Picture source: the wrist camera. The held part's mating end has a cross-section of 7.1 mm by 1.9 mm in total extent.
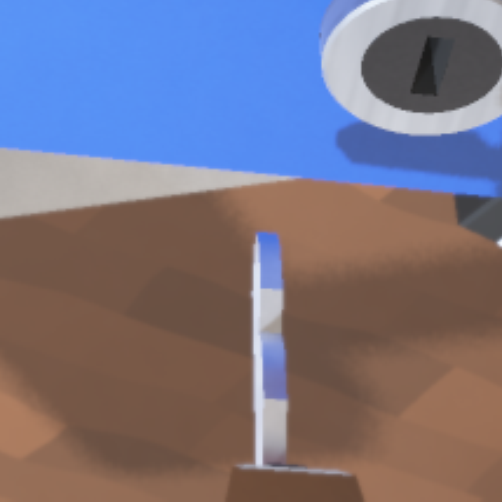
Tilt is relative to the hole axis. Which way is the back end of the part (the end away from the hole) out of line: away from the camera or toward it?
Toward it
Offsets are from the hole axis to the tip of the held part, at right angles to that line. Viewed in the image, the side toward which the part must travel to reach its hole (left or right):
Right
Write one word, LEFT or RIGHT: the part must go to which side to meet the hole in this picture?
RIGHT
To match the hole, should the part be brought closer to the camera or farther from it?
Closer
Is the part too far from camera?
Yes
